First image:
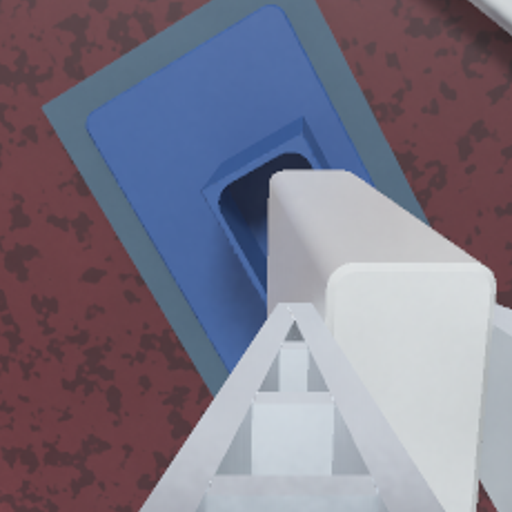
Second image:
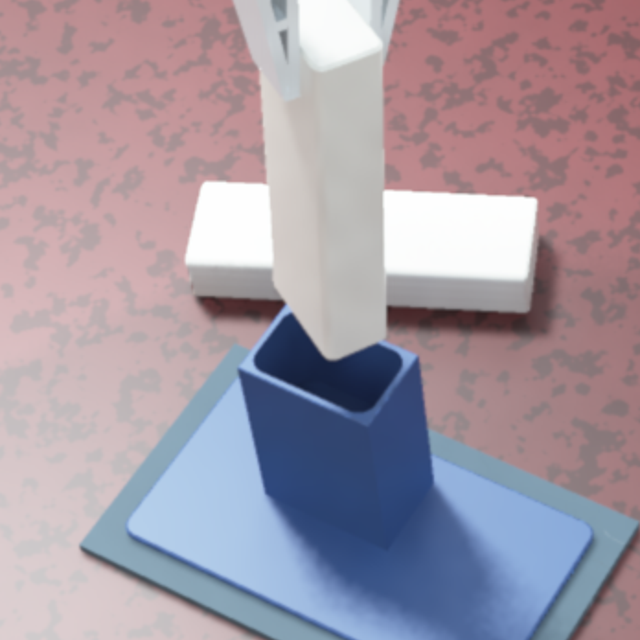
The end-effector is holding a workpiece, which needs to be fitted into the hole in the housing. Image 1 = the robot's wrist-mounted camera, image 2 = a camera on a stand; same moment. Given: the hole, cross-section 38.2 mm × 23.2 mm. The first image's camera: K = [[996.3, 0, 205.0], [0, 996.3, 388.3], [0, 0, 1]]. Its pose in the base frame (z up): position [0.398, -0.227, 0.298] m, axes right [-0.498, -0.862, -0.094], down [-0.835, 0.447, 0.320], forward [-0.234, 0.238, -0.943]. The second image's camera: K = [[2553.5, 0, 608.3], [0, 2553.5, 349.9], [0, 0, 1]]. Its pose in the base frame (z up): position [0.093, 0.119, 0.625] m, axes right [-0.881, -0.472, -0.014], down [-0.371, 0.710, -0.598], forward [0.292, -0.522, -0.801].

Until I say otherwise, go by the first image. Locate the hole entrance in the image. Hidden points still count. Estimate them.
(294, 242)

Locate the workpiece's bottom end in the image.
(310, 250)

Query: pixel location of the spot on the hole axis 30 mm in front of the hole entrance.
(293, 269)

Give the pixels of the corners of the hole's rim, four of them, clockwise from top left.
(210, 194), (299, 143), (377, 289), (289, 335)

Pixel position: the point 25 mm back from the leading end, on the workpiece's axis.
(324, 273)

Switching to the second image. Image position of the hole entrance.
(328, 361)

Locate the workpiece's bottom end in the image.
(329, 310)

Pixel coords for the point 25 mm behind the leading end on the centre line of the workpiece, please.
(327, 246)

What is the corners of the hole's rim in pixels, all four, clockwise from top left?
(291, 305), (410, 357), (365, 418), (245, 365)

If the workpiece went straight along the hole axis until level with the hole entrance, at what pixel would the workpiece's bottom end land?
(336, 351)

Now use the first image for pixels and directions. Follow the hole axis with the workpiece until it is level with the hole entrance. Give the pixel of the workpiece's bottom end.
(310, 235)

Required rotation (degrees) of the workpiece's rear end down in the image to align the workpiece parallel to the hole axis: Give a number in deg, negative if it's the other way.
1.0

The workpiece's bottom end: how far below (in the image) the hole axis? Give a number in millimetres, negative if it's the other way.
-1.7

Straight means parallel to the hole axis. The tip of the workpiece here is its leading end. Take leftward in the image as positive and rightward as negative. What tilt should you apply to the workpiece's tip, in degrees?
-5.4°

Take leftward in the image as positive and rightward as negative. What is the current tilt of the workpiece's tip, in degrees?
5.4°

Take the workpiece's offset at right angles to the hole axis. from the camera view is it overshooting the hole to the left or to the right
to the right

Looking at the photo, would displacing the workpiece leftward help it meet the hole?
Yes

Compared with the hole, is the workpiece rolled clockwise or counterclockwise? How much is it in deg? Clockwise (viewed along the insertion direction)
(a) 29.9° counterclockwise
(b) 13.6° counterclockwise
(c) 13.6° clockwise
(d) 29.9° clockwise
d

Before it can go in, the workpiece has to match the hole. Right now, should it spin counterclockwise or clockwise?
counterclockwise

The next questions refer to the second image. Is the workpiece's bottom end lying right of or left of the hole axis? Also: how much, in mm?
2.8 mm right

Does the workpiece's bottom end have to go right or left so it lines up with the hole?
Left
